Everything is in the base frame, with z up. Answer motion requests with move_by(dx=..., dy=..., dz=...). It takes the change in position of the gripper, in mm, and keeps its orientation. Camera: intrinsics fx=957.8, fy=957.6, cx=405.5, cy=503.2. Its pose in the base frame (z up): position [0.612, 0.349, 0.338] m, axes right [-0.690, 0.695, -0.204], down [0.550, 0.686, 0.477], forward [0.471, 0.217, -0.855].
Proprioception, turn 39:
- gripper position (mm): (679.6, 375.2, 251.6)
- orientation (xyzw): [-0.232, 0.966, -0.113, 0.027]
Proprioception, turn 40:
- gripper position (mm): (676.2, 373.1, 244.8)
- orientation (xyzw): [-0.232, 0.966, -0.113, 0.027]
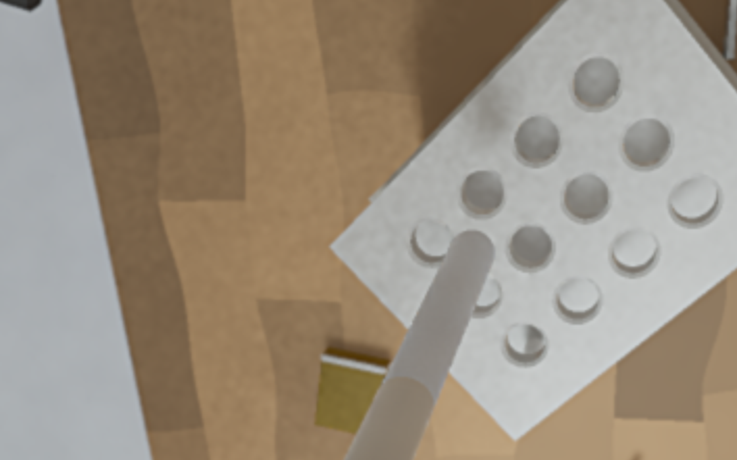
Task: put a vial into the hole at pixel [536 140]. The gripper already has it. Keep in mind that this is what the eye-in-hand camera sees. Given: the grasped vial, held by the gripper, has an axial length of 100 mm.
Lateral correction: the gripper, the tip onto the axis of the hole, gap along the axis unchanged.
move_by(dx=-15.4, dy=-4.6, dz=0.0)
